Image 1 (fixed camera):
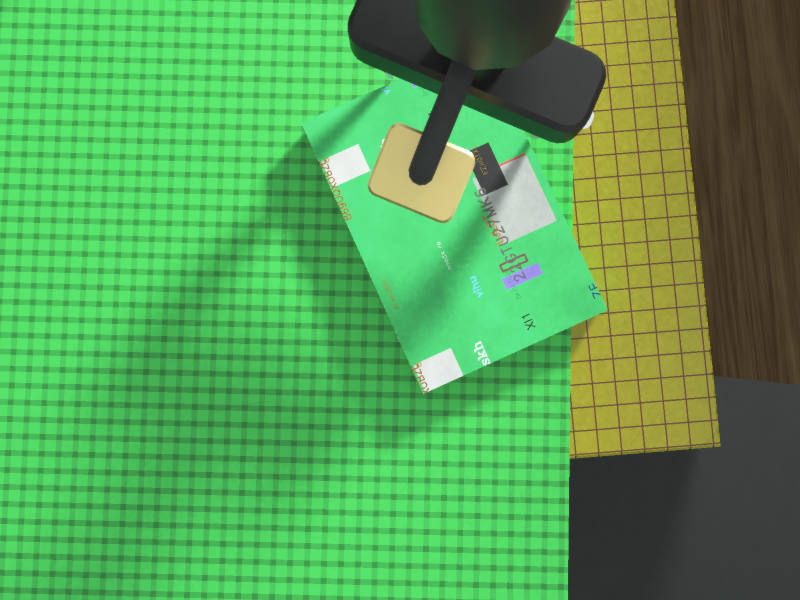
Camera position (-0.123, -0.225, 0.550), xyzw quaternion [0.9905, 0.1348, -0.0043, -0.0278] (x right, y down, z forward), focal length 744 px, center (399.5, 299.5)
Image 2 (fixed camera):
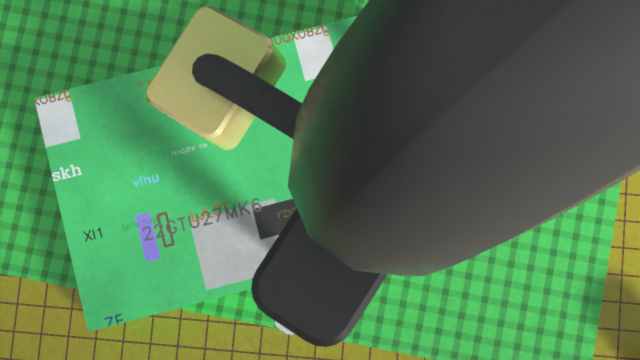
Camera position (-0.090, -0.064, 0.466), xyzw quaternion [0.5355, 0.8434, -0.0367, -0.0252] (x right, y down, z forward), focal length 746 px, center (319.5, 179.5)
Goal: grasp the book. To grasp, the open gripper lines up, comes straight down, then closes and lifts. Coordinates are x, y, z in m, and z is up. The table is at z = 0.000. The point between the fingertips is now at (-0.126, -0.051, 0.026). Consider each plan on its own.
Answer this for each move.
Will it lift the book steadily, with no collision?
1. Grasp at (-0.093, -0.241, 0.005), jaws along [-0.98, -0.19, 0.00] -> No
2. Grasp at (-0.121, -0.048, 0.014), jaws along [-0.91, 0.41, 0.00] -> No
